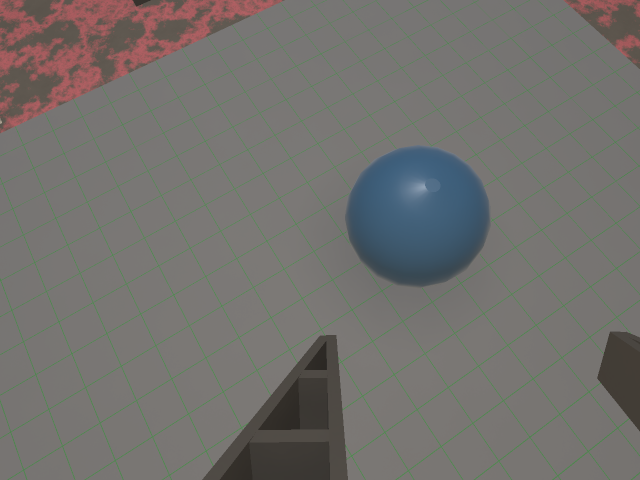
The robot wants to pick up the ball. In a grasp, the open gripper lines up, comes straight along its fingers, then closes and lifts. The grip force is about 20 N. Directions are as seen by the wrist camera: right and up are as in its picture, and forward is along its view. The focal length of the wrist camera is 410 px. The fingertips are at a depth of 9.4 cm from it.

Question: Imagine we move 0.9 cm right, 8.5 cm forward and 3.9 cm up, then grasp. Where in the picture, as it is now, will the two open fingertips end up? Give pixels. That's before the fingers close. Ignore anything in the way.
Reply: (349, 214) and (489, 212)

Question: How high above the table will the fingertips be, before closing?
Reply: 6.9 cm

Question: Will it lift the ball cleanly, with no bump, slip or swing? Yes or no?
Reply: No
